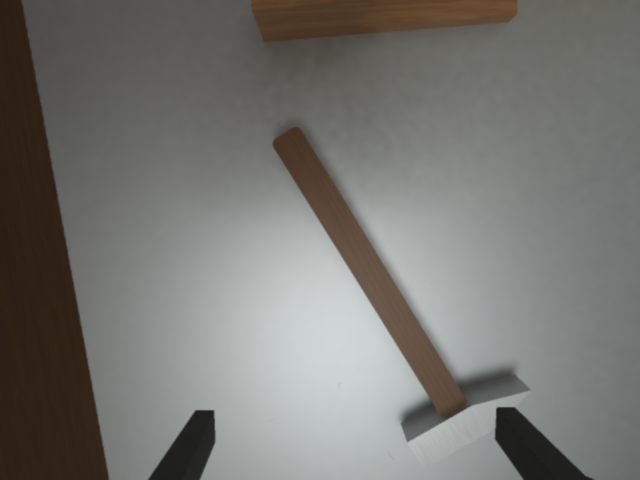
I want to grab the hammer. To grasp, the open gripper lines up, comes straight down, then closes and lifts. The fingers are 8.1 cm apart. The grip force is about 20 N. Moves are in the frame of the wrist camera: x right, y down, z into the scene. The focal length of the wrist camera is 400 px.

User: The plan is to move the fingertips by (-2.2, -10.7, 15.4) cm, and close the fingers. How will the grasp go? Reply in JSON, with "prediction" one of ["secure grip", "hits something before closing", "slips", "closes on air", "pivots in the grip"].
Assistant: {"prediction": "pivots in the grip"}

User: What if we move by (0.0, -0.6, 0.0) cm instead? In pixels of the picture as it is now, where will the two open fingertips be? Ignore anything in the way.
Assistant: (215, 404) and (495, 401)

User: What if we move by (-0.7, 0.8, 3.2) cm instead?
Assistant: (219, 407) and (439, 405)
